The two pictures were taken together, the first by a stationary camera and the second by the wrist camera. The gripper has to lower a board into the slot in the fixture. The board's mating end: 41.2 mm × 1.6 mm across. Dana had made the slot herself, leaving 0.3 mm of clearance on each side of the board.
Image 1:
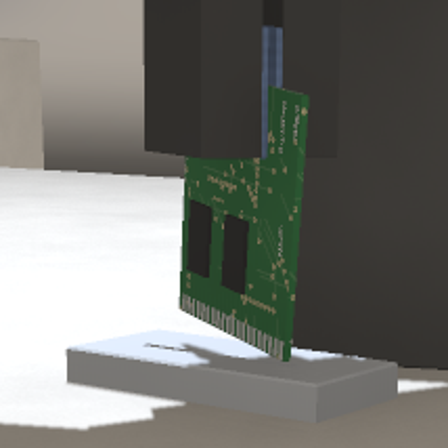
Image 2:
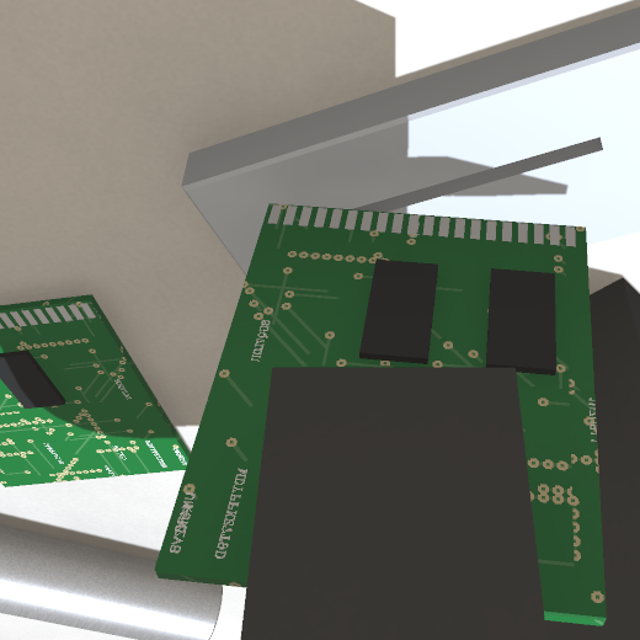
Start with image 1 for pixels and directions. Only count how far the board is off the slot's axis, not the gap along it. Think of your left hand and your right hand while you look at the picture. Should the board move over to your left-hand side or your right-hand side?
It should move over to the left-hand side.
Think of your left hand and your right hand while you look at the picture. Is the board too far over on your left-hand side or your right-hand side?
It's too far over on the right-hand side.
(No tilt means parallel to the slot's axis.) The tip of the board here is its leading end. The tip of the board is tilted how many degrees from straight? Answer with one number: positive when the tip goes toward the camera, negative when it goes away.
-6°
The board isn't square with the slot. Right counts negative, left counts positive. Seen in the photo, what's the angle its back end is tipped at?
-3°
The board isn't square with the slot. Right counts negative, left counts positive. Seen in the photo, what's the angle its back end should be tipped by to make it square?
3°
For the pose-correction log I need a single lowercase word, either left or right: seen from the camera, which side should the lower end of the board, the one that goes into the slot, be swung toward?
right
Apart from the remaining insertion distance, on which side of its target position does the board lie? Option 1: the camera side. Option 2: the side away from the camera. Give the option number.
1
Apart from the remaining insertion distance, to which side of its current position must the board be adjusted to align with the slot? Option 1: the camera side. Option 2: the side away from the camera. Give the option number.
2
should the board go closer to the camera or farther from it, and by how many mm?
farther from the camera, 1.9 mm
